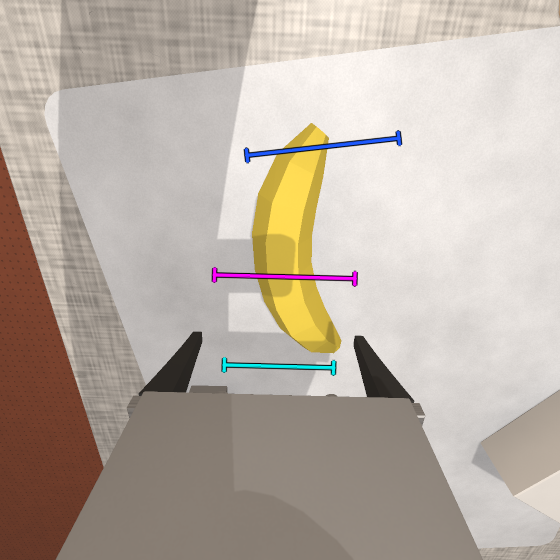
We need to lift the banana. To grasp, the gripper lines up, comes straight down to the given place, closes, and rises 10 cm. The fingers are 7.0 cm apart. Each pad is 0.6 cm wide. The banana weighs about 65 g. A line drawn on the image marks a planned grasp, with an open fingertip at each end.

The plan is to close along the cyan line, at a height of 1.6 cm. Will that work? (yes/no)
no
